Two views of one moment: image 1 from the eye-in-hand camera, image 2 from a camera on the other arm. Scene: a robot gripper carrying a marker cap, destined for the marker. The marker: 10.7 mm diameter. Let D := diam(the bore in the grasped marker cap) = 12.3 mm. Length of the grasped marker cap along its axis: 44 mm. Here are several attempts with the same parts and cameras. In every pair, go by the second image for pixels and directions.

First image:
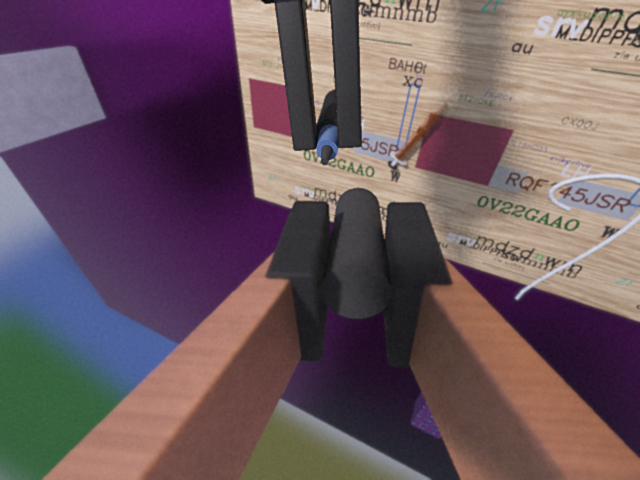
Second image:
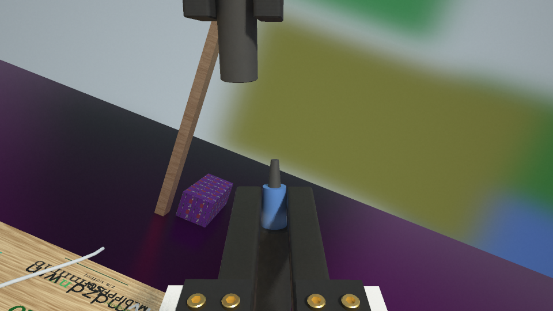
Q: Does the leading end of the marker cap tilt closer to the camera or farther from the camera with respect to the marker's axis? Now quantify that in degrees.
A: Farther, 12.1°
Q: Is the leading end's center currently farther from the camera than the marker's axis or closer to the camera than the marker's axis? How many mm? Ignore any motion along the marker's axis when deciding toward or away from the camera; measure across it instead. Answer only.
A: Farther, 2.0 mm
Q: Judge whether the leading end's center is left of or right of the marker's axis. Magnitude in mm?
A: Left, 14.0 mm
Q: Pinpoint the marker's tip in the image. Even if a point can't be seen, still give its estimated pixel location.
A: (274, 159)
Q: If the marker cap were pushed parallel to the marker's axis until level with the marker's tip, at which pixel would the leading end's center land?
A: (239, 158)
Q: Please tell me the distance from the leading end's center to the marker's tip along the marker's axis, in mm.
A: 31.3 mm

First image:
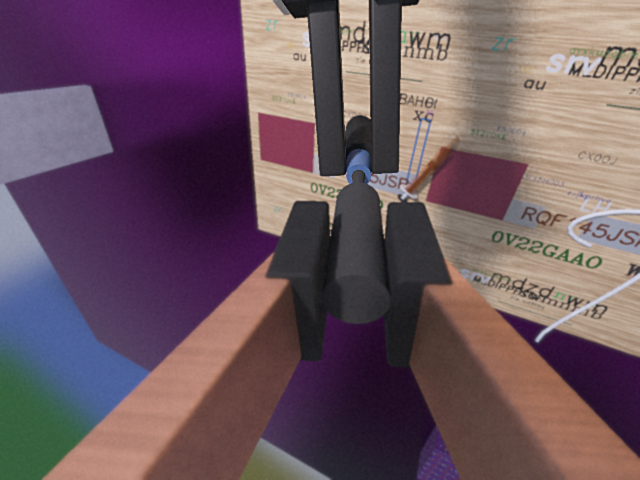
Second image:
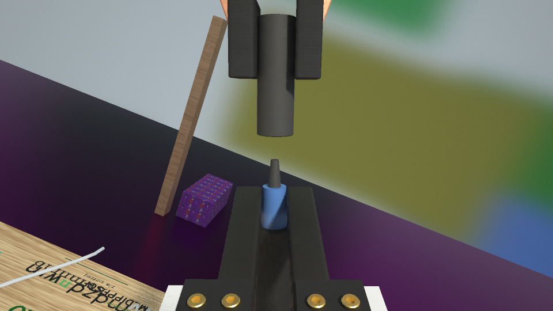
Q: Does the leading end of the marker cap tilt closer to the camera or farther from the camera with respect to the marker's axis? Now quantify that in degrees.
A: 0.0°
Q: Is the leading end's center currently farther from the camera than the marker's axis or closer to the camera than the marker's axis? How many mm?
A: 0.0 mm
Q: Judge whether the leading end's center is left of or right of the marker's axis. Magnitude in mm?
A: 0.0 mm
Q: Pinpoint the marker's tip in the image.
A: (274, 159)
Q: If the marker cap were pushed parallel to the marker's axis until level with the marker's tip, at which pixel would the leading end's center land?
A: (274, 159)
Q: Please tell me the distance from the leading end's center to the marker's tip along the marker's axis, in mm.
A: 10.1 mm

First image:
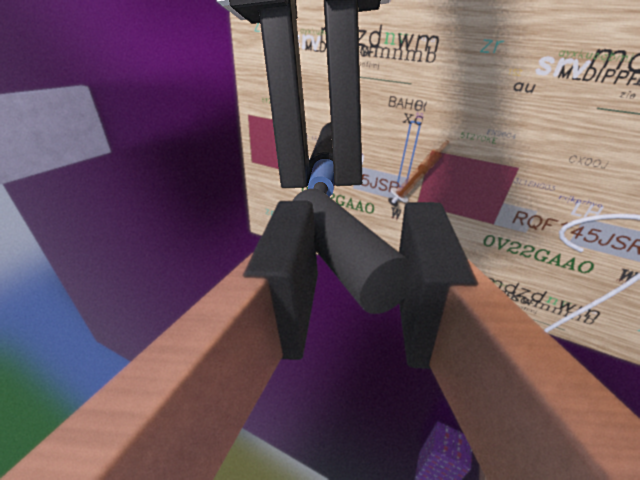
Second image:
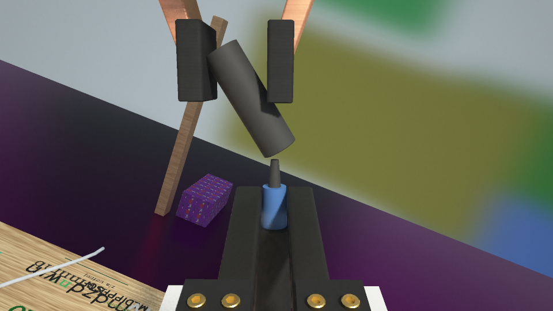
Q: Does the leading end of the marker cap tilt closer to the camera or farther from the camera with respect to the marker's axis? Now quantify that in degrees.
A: Farther, 2.0°
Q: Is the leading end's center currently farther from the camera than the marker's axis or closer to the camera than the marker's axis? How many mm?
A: Closer, 0.2 mm
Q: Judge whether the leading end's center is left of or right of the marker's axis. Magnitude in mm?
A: Right, 2.0 mm
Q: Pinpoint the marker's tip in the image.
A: (274, 159)
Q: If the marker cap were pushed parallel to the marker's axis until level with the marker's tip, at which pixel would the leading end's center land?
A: (279, 159)
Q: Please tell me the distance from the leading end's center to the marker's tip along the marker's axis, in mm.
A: 4.7 mm
